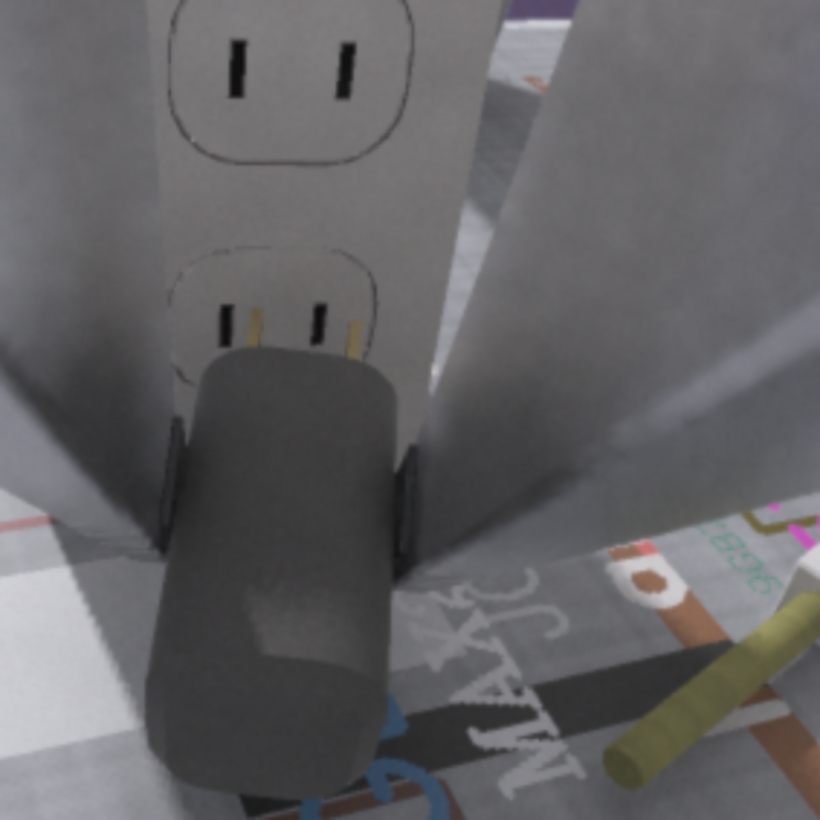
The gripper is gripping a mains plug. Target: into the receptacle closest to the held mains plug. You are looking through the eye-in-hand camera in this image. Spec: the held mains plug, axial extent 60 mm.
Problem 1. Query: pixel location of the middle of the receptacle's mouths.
(272, 325)

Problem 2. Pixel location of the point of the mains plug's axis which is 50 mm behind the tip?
(270, 657)

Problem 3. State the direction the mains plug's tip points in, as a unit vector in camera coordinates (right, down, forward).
[0.07, -0.79, 0.61]

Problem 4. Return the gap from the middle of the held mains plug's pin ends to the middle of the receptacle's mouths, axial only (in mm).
5.9 mm

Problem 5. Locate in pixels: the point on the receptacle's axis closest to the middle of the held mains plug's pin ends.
(279, 349)

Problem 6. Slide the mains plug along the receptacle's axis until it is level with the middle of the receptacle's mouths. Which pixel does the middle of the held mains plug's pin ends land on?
(297, 307)

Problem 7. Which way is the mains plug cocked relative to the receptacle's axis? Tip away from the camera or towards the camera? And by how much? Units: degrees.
towards, 5.8°

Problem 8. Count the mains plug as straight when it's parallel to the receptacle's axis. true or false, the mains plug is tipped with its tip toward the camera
true

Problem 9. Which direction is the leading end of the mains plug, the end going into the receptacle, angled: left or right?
right

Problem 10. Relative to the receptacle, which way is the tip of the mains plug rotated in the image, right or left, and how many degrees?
Right, 16.4 degrees

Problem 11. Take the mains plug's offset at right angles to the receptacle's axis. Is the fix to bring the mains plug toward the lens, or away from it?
Away from the lens, 1.5 mm.

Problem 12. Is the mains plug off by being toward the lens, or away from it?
Toward the lens, 1.5 mm.

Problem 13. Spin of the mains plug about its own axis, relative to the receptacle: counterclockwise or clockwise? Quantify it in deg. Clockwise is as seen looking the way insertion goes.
0.0°
